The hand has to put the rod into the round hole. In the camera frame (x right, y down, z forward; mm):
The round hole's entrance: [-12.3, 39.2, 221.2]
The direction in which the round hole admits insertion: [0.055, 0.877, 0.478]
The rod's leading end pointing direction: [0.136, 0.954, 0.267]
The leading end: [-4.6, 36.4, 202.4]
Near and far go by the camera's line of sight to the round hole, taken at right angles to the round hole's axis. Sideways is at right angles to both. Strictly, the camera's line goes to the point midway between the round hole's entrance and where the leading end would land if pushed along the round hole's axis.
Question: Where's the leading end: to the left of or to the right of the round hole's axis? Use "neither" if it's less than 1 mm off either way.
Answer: Right

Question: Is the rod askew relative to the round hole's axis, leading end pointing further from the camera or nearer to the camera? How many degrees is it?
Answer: Nearer, 13°

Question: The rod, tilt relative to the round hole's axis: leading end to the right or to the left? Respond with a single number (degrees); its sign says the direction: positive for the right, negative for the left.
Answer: 4

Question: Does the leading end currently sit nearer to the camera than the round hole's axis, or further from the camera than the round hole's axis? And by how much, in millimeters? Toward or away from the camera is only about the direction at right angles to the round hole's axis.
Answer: Nearer, 15.8 mm
